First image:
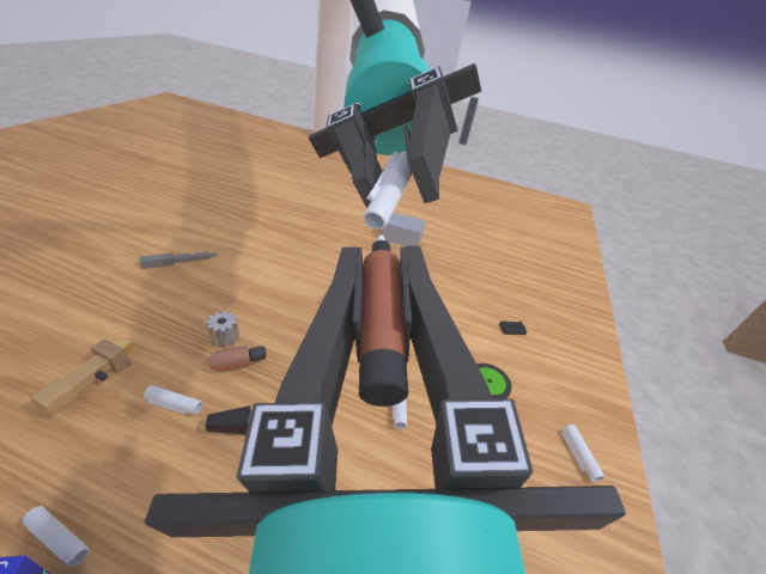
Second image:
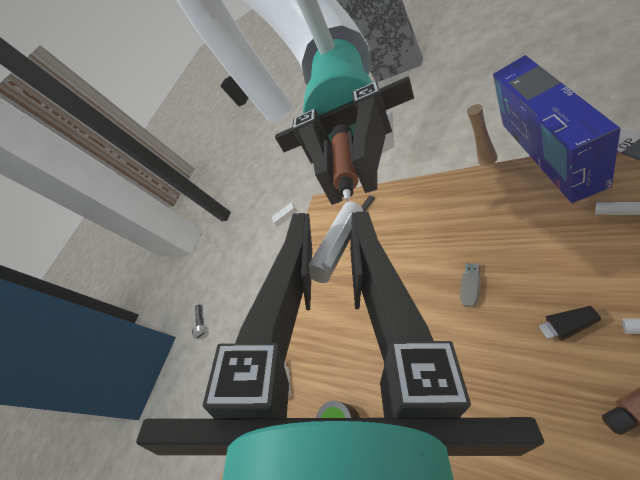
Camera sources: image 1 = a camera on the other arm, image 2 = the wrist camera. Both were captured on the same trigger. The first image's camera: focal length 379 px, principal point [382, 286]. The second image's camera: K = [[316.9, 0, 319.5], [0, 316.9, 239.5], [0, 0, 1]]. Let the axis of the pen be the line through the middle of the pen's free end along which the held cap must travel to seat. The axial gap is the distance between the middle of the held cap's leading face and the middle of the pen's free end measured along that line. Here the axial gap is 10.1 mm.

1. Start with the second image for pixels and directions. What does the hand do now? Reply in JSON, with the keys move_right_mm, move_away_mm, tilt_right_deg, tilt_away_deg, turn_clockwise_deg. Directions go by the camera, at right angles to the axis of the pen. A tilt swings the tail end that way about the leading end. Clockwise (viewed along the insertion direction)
{"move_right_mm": -2.4, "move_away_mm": 1.3, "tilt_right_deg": 23, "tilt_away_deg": 2, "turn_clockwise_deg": 0}
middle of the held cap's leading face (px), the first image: [374, 220]
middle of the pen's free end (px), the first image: [381, 237]
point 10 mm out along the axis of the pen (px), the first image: [380, 222]
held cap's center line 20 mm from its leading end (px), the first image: [391, 190]
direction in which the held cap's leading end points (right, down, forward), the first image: [-0.36, 0.77, -0.53]
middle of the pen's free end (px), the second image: [347, 199]
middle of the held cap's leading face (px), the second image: [353, 210]
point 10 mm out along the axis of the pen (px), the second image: [348, 212]
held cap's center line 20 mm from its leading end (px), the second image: [337, 238]
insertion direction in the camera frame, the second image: [0.01, -0.72, 0.70]
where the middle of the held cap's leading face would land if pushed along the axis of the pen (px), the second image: [351, 196]
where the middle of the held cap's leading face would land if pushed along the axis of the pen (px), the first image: [374, 236]
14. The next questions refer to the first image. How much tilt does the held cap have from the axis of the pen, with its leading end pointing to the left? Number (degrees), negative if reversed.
22
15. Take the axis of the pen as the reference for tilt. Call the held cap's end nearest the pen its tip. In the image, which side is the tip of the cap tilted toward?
Left
